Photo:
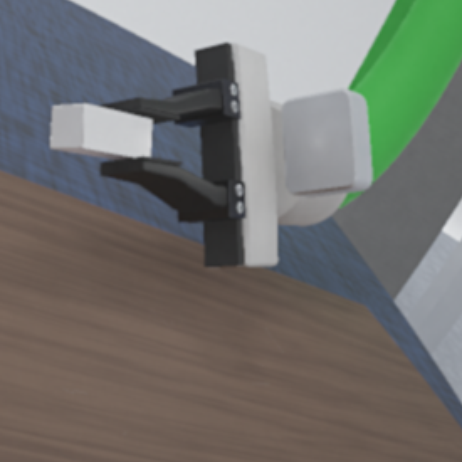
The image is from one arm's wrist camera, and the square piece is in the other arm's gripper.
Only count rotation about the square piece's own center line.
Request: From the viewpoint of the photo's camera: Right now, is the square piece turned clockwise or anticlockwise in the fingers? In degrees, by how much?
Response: Clockwise, 6.1°
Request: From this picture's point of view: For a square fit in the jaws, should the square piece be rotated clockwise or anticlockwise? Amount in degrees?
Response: Anticlockwise, 6.1°
